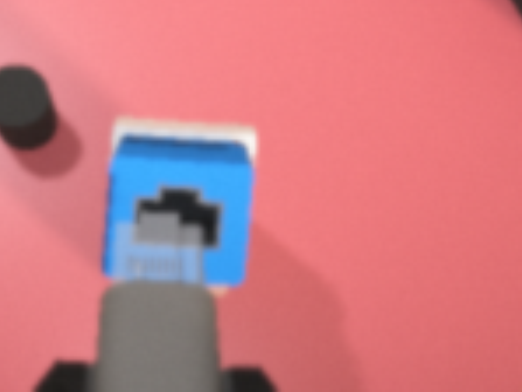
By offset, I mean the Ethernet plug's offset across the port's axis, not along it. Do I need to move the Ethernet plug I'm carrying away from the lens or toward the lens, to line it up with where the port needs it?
I need to move it away from the lens.
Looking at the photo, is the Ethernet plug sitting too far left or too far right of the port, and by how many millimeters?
Too far left, 3 mm
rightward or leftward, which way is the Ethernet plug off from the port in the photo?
leftward
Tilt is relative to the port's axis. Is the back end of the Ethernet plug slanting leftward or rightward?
It slants rightward.
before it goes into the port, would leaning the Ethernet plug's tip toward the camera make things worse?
yes
